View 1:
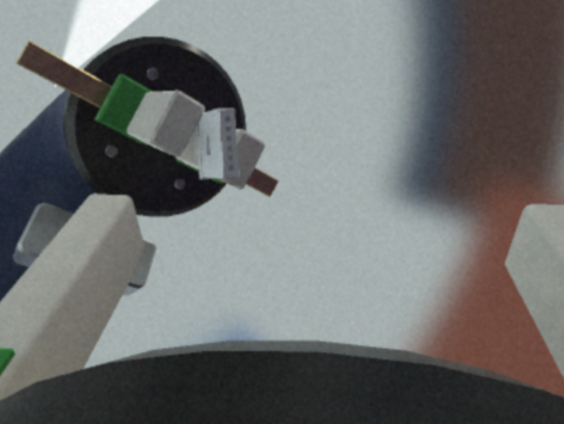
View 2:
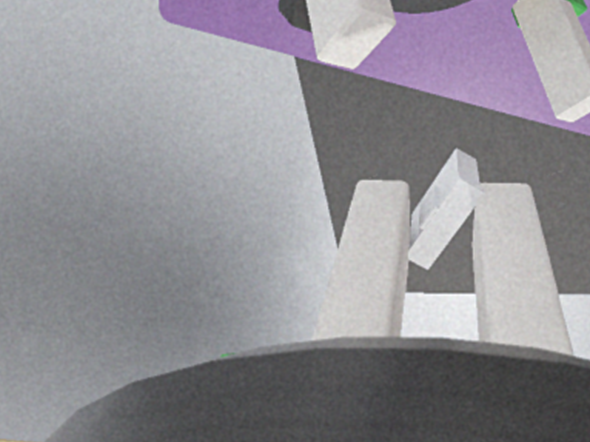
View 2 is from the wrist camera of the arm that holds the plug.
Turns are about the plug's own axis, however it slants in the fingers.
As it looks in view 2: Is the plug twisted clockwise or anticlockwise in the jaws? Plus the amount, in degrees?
Clockwise, 30°
